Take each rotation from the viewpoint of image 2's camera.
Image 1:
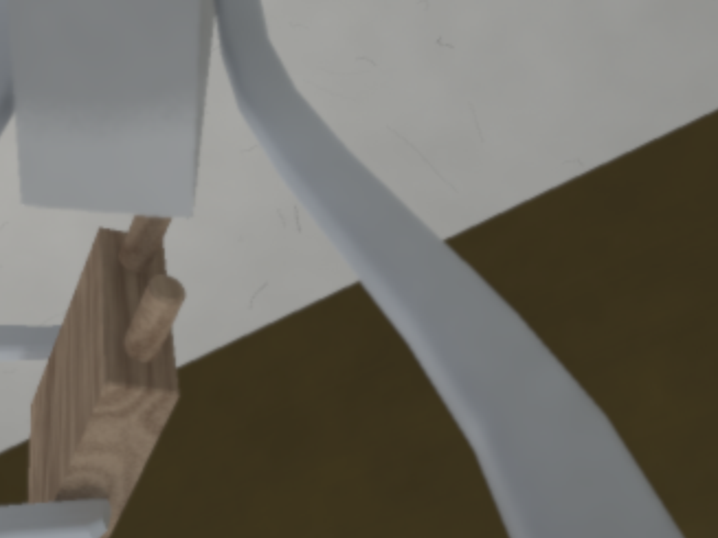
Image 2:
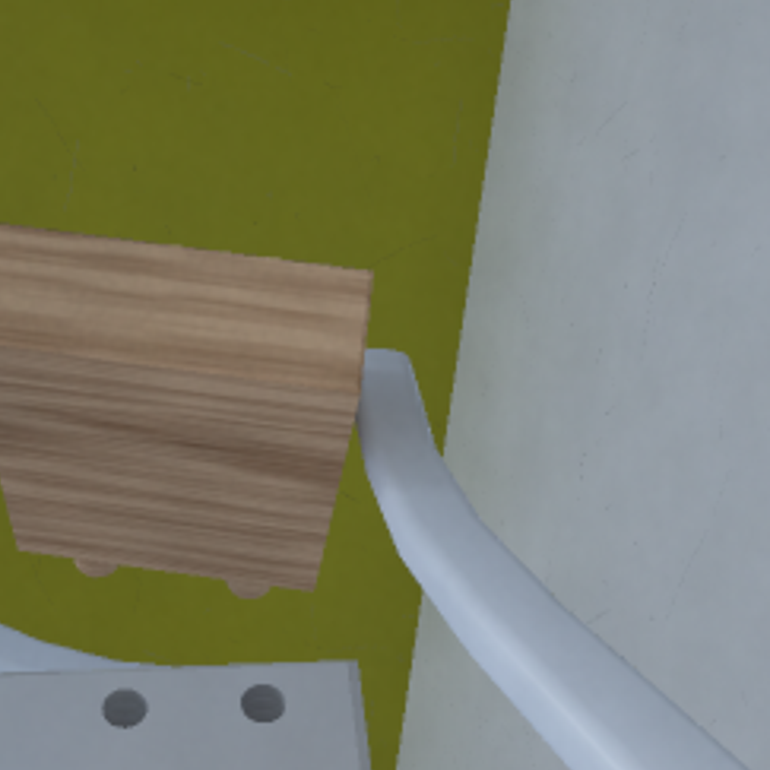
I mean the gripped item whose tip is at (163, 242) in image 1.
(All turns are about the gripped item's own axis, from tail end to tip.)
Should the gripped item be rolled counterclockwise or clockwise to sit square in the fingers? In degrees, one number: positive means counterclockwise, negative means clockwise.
10.3
